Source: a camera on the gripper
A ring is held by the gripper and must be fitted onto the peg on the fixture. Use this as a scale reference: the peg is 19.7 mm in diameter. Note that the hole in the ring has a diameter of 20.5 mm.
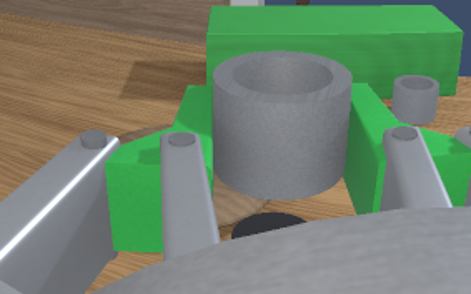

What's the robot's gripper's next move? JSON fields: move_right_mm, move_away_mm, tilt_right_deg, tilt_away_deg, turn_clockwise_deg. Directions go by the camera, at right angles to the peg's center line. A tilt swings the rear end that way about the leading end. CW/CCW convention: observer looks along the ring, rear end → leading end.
{"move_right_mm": -0.2, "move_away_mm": 0.0, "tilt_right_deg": 0, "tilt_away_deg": 0, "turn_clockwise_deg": 0}
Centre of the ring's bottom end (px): (278, 165)
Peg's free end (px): (274, 236)
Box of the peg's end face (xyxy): [231, 212, 317, 262]
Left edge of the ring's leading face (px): (213, 162)
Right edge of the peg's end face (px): (317, 237)
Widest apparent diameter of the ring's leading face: 131 px
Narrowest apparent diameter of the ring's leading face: 66 px
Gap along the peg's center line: 19.8 mm
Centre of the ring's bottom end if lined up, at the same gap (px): (278, 165)
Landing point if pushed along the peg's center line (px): (275, 236)
